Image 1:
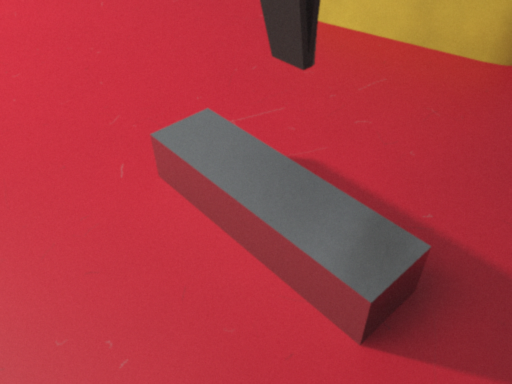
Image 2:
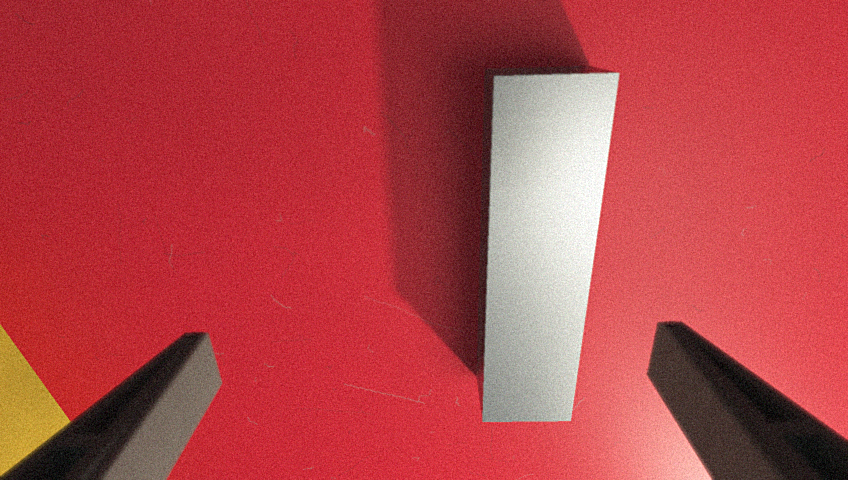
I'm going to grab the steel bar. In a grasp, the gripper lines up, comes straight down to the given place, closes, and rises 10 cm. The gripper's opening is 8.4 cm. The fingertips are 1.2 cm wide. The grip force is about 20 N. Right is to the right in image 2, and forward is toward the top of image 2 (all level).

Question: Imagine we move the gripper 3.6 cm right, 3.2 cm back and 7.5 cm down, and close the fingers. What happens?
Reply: It's held firmly, and lifts cleanly.

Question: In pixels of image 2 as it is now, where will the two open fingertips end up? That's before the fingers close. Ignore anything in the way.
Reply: [414, 296] and [644, 290]
